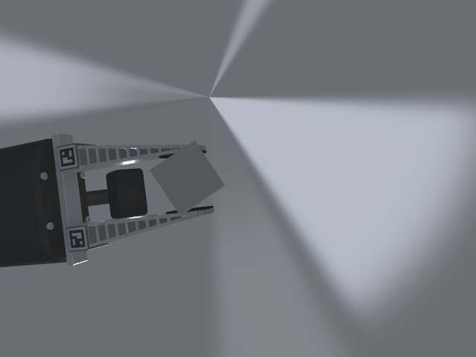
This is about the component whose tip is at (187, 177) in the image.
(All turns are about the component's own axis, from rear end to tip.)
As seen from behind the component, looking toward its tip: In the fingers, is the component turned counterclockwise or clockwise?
Clockwise
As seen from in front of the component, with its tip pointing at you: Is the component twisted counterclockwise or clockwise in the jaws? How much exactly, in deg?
26.4 degrees counterclockwise
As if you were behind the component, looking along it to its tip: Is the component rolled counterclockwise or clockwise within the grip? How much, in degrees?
26.4 degrees clockwise
